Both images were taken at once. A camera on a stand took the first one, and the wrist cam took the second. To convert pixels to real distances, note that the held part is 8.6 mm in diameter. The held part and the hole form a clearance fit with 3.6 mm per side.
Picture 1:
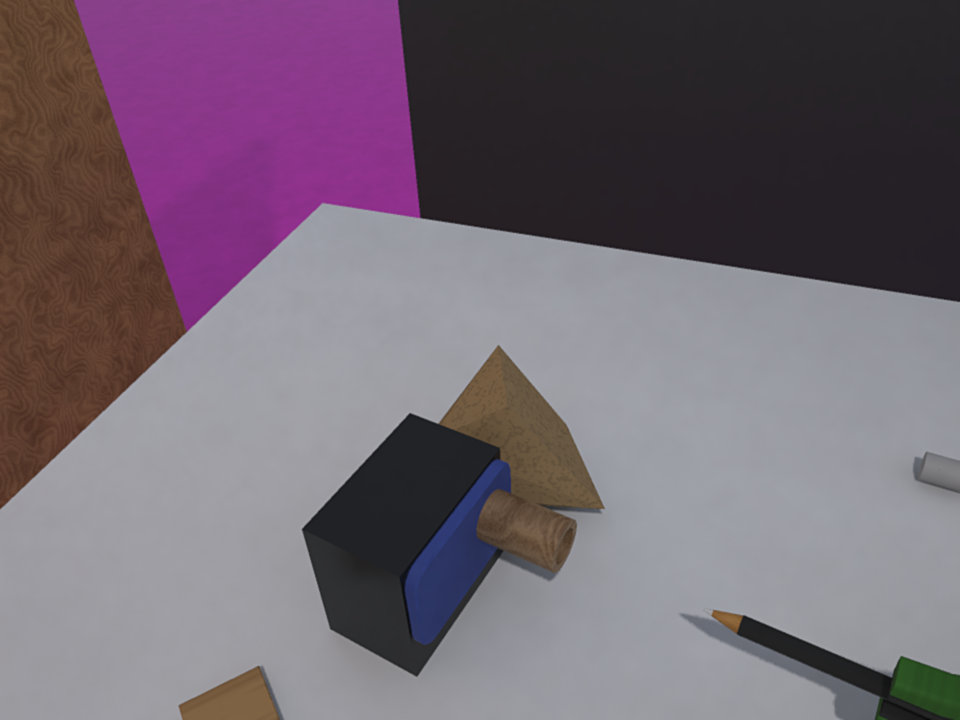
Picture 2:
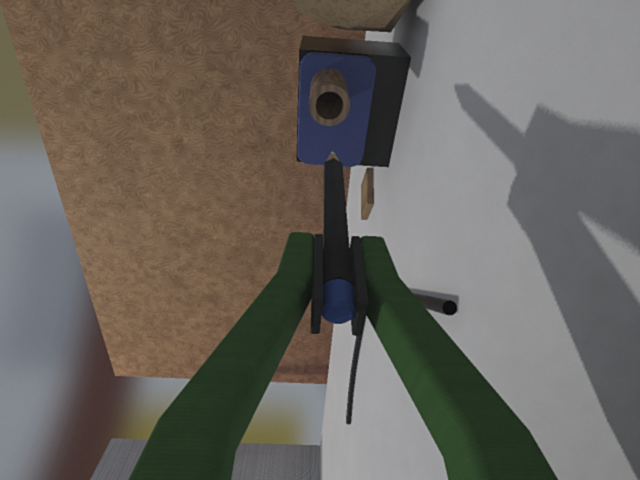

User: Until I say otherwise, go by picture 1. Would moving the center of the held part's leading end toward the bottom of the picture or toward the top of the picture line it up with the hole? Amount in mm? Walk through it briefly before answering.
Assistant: Leading end at (703, 609), hole at (564, 546)
Gap along the axis ≈ 59.2 mm
Pushed straight in, it lands at (563, 548)
Its miss has a component of 2.5 px toward the bottom of the picture
Scale that way ≈ 2.46 px/mm
Offset = 2.5 / 2.46 = 1.0 mm
Answer: up, 1.0 mm
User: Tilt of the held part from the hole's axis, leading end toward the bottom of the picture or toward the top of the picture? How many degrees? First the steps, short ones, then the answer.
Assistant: Leading end at (703, 609)
50 mm back along its center line: (840, 667)
If it were straight, that would be at (840, 668)
The difference has a component of 0.3 px toward the top of the picture
At about 2.86 px/mm, that's 0.3 / 2.86 = 0.1 mm
Its rear end leans asin(0.1 / 50) = 0° that way
Answer: 0 deg
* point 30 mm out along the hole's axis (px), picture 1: (632, 575)
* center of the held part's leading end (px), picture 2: (332, 152)
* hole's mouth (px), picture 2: (329, 105)
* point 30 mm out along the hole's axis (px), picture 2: (330, 125)
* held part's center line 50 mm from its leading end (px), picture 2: (334, 217)
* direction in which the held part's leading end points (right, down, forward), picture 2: [0.01, -0.63, 0.78]
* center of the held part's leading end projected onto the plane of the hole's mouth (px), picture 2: (330, 107)
